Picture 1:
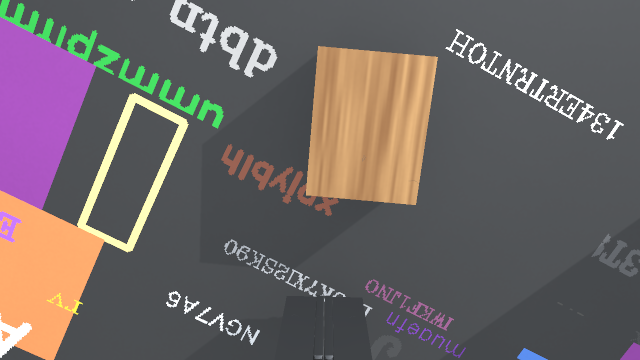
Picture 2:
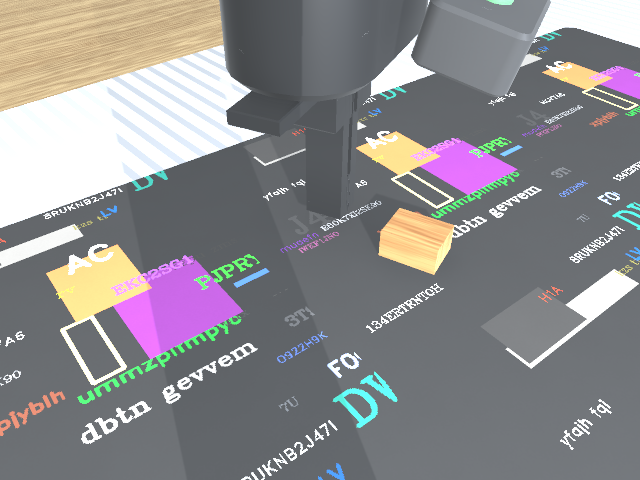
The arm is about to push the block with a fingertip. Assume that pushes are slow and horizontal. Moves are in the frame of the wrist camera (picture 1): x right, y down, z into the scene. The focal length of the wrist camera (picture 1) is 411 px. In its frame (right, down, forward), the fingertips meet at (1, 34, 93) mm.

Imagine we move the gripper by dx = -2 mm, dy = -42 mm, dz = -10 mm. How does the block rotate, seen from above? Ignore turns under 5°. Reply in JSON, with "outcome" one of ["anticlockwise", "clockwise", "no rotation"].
{"outcome": "clockwise"}

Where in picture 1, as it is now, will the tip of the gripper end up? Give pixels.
(313, 139)

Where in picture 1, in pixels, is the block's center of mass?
(365, 125)

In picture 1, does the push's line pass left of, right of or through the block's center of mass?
Left of it
